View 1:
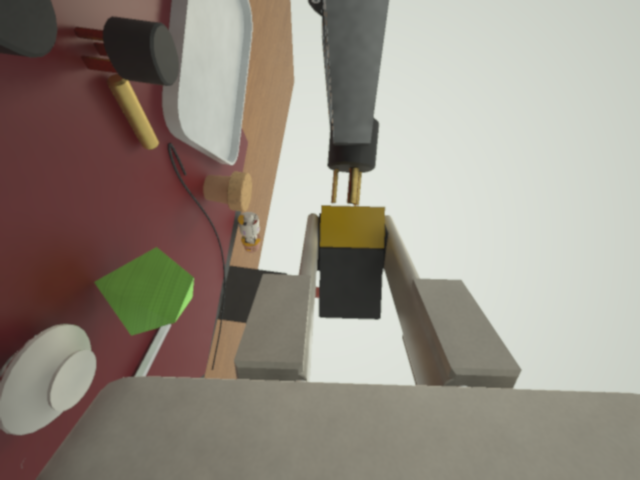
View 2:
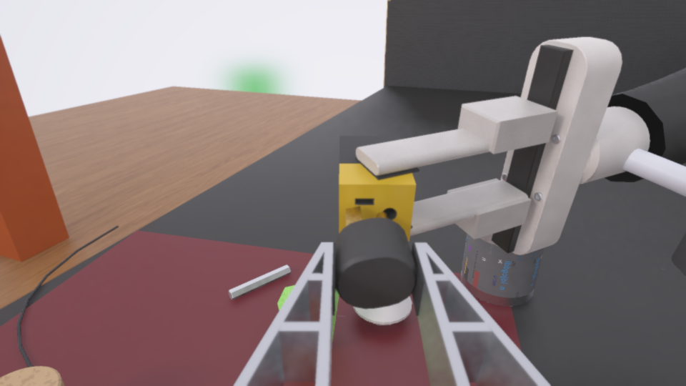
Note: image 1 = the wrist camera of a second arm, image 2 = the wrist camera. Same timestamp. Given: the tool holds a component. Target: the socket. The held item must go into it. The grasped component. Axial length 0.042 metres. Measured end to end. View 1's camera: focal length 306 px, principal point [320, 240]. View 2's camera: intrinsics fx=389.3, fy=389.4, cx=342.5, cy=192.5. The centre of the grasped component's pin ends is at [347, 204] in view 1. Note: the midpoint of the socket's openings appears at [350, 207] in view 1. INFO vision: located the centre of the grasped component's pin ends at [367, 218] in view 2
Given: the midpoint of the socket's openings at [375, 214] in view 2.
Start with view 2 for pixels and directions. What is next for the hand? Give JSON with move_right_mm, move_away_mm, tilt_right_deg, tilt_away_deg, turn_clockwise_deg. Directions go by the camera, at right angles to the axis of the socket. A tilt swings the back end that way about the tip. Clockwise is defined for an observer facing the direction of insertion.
{"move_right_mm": 3.6, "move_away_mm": -0.7, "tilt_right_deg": -1, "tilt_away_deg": 3, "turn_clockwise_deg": 13}
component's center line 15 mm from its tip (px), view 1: [350, 175]
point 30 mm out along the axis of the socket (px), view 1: [352, 147]
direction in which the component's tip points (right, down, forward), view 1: [-0.08, 0.99, 0.07]
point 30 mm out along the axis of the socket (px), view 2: [382, 259]
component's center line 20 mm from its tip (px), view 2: [371, 245]
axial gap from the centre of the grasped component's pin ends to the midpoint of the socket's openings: 1.7 mm
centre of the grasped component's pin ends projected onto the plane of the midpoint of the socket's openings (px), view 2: [367, 216]
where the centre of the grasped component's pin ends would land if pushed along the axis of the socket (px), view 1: [347, 207]
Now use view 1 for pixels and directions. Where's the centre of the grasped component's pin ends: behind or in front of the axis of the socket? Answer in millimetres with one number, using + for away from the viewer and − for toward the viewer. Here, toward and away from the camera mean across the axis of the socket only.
+3.3
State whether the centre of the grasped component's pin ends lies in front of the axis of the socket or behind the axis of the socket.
behind
